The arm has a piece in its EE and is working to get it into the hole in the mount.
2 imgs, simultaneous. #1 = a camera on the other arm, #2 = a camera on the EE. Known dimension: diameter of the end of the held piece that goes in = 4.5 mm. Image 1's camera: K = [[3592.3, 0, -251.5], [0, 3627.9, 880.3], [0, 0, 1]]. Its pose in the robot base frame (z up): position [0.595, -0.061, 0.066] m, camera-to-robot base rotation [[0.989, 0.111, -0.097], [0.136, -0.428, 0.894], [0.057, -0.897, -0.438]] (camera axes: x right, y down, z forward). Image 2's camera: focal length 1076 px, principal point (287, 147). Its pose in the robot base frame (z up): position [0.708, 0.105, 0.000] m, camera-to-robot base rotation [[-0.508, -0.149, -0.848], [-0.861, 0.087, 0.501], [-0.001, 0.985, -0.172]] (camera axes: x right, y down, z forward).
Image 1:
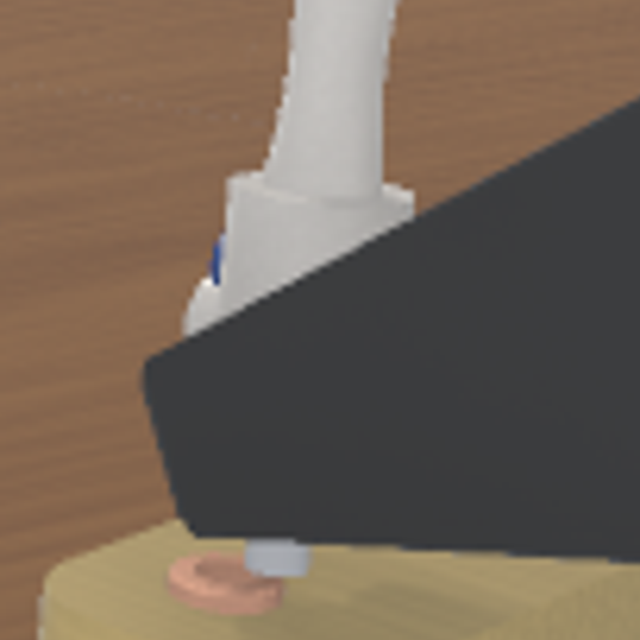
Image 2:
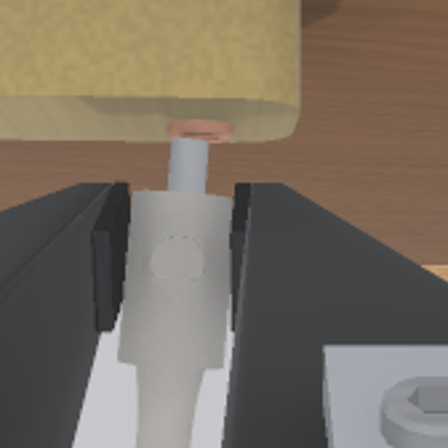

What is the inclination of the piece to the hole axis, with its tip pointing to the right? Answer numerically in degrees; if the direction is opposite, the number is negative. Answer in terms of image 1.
0
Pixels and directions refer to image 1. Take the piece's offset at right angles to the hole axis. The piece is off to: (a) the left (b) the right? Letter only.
b
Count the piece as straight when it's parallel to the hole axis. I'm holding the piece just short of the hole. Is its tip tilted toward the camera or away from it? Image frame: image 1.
Toward the camera.
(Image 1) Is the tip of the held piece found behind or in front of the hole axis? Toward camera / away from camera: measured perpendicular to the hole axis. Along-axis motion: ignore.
in front
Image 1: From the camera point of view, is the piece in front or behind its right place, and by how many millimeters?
In front, 0.8 mm
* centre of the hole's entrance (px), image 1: (227, 572)
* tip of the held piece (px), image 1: (276, 569)
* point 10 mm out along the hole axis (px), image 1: (243, 436)
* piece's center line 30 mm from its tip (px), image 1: (328, 136)
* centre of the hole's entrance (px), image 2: (200, 138)
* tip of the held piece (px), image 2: (190, 140)
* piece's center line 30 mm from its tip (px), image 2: (167, 393)
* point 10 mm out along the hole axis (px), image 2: (199, 218)
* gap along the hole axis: 0.9 mm
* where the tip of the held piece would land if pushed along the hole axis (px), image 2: (190, 133)
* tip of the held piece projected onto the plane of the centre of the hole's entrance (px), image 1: (274, 581)
